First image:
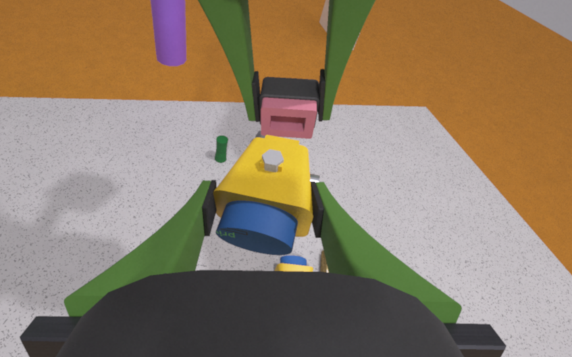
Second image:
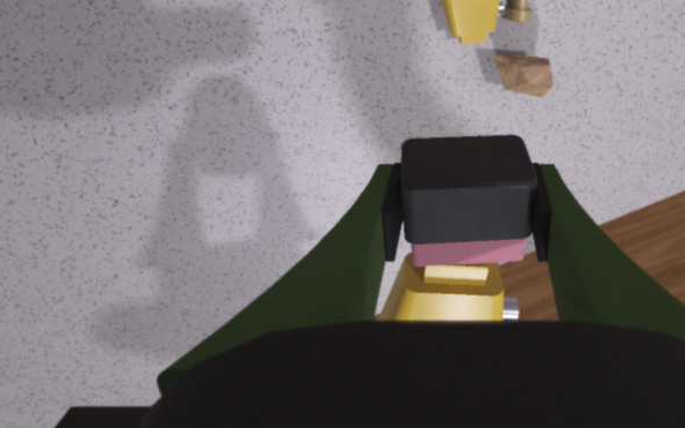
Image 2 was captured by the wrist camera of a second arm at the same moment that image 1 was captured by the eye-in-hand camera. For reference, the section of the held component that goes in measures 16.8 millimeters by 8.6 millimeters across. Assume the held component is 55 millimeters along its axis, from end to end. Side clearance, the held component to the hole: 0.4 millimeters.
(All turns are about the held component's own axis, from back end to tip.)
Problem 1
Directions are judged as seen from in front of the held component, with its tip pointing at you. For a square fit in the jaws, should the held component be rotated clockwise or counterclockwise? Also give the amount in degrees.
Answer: 0.0°
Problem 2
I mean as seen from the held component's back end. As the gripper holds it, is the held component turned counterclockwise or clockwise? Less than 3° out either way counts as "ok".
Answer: ok
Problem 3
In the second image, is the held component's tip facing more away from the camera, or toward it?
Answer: Toward
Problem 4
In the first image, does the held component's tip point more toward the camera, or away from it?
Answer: Away
